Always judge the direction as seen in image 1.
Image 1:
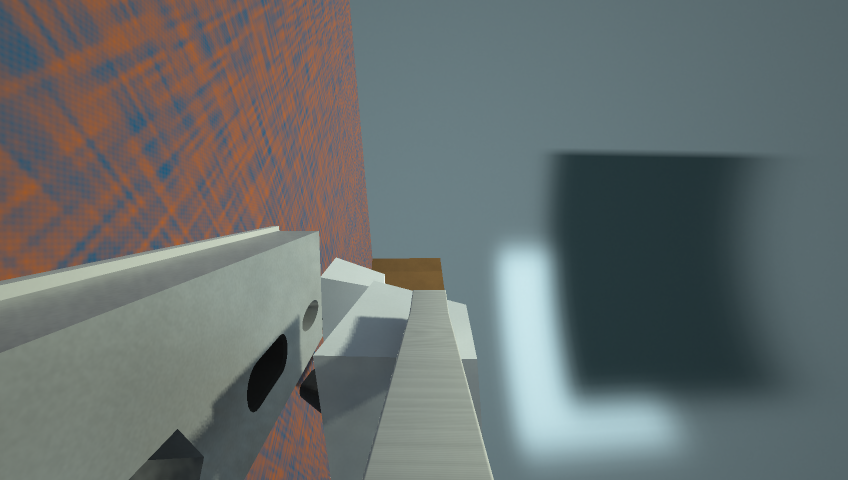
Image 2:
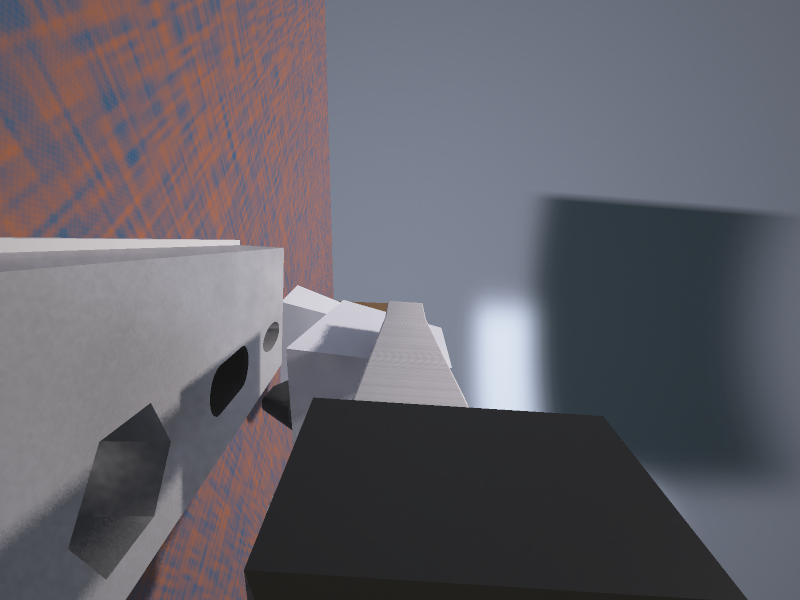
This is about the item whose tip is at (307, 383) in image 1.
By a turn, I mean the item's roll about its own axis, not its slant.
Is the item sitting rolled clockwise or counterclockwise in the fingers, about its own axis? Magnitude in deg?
10 deg clockwise
